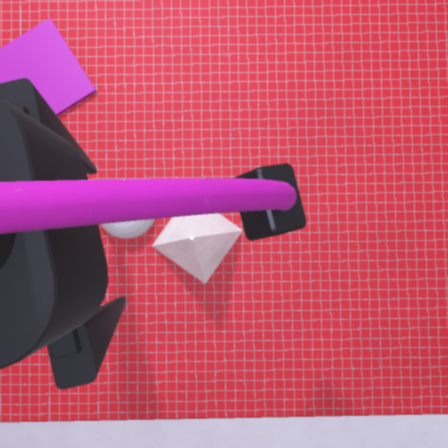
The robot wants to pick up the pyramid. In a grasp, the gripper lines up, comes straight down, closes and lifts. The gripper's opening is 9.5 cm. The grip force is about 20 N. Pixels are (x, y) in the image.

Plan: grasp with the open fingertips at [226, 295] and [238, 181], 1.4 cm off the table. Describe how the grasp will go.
A finger catches its edge, and pushes it aside.
